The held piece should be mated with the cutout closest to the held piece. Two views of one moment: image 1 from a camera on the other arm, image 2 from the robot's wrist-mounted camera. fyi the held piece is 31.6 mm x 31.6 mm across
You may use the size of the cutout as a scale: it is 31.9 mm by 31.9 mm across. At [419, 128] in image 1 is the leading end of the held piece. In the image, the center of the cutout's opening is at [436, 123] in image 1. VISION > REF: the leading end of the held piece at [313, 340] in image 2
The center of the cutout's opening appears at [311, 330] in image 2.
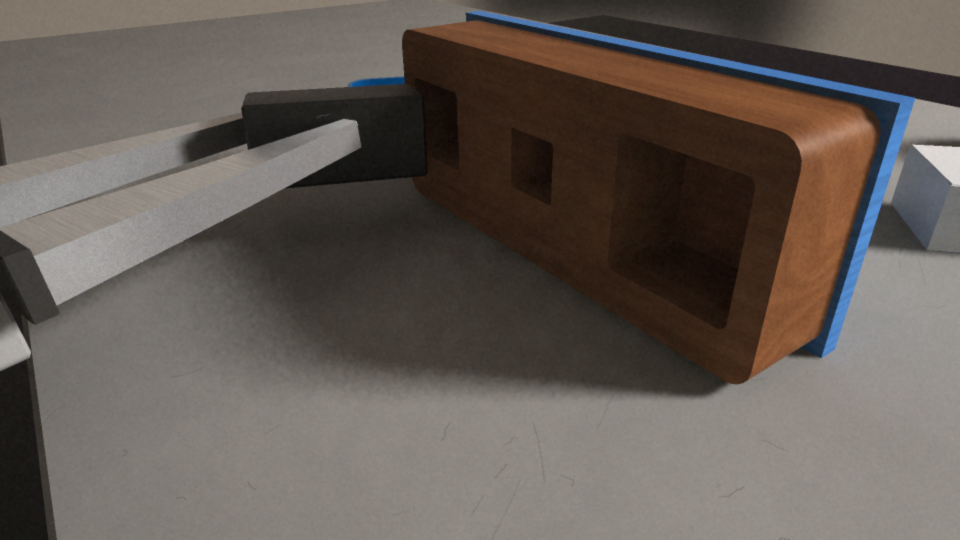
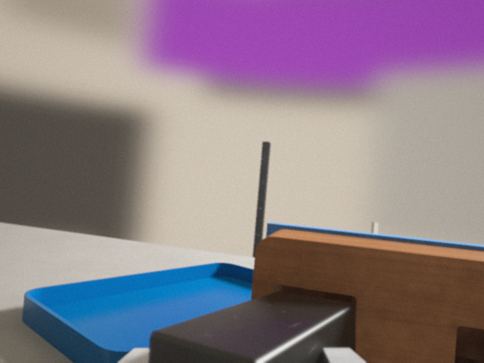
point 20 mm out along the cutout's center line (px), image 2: [307, 352]
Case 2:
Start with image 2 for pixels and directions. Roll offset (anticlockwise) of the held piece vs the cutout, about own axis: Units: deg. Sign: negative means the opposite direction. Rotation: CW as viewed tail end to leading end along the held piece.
4.8
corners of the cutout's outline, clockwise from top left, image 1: [414, 77], [456, 93], [459, 171], [419, 150]
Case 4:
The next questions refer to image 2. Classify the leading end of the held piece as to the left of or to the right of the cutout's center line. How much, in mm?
1.3 mm right
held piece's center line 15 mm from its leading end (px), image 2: [295, 352]
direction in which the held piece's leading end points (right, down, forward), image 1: [0.96, -0.12, 0.23]
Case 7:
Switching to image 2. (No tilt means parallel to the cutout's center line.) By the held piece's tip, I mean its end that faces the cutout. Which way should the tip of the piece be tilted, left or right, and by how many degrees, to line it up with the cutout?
Left, 20.0 degrees
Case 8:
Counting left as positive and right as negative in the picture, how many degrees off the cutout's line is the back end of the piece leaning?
20.0°
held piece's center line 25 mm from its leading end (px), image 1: [356, 133]
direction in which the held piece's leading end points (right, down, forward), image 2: [0.56, 0.09, 0.82]
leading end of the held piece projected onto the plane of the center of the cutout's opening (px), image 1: [438, 124]
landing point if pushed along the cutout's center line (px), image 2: [314, 331]
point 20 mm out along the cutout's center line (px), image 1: [394, 133]
